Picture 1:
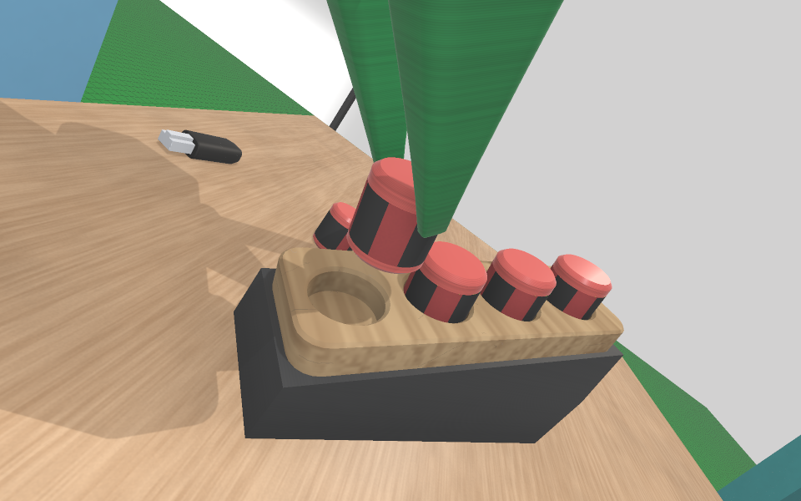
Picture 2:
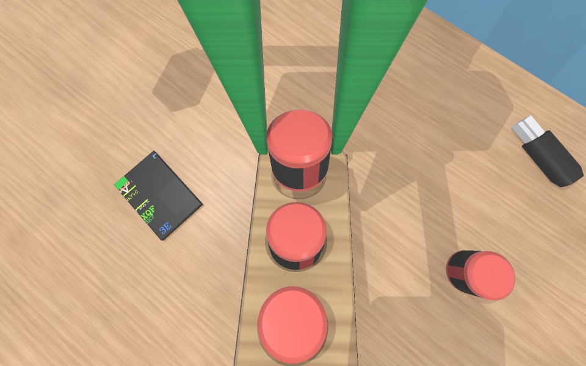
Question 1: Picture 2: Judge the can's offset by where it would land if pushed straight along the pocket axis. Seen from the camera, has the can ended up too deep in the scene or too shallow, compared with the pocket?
Too shallow
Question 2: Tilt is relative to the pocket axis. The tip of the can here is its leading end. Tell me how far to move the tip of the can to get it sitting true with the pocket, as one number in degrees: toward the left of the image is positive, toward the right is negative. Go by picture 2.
2°
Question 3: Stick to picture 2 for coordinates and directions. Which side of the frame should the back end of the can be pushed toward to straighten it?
Right
